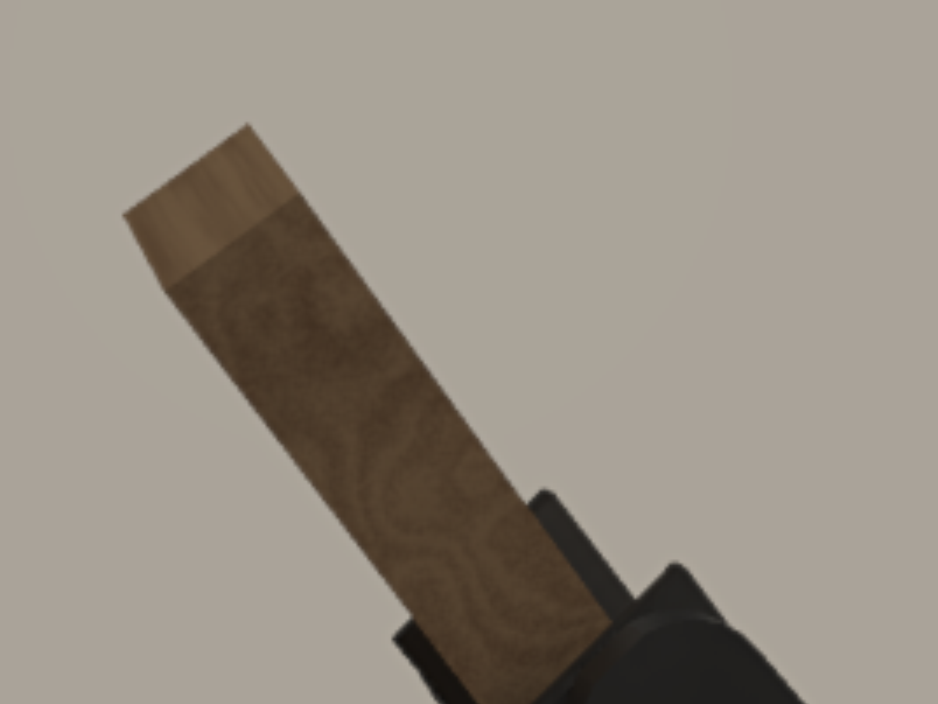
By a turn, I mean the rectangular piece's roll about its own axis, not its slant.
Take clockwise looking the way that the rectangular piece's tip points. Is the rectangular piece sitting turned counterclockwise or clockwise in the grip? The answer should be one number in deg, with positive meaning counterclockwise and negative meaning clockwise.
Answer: 13

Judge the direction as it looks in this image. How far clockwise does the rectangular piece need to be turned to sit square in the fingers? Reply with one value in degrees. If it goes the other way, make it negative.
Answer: -13

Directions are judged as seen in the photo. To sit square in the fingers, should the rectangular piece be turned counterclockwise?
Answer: Yes

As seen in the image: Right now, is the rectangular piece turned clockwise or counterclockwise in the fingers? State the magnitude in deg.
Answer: Clockwise, 13°
